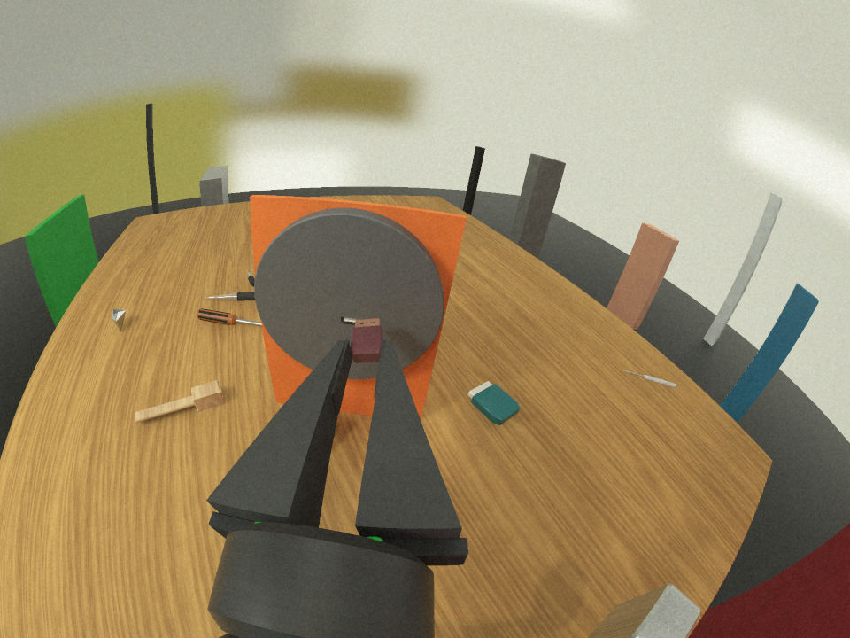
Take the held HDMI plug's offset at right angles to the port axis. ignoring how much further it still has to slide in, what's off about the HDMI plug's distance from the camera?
it's too close
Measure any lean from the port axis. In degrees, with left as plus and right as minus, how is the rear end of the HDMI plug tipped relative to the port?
-6°
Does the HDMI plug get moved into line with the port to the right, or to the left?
left
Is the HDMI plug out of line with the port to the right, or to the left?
right
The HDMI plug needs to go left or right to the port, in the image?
Left
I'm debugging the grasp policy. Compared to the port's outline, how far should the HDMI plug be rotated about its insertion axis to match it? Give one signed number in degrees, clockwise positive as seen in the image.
9°
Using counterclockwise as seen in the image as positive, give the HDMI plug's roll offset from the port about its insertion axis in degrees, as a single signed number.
9
